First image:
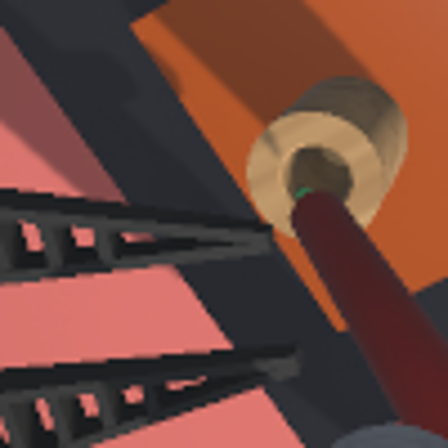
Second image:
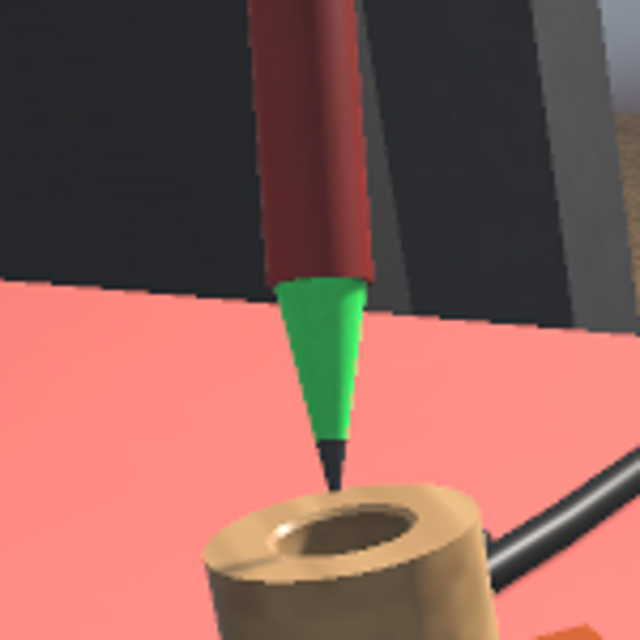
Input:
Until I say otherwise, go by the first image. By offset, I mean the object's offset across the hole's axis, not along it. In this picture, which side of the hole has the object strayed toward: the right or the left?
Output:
It has strayed toward the left.
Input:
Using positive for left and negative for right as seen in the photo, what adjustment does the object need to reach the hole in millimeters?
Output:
-1.7 mm
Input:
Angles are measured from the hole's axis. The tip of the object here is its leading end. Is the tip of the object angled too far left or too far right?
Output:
Too far left
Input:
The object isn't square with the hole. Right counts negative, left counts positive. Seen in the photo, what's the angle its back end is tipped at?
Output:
-22°
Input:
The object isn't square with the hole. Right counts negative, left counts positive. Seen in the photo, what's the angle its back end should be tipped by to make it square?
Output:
22°
